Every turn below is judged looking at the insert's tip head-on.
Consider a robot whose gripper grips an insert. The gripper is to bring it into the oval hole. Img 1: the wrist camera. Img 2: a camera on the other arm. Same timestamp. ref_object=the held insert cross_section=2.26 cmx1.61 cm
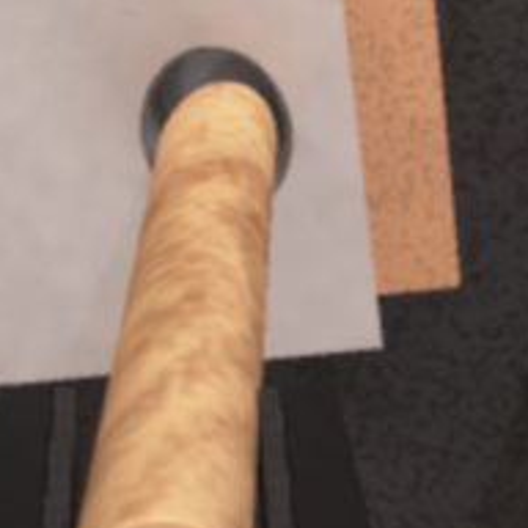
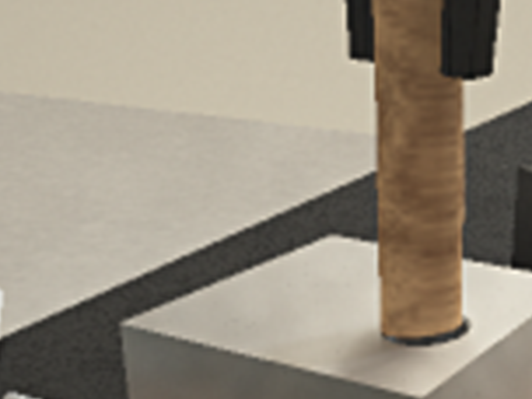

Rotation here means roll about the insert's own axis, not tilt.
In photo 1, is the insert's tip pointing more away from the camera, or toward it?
away
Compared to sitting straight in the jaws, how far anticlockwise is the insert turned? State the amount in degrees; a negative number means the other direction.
+17
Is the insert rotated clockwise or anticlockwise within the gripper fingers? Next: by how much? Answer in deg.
anticlockwise, 17°
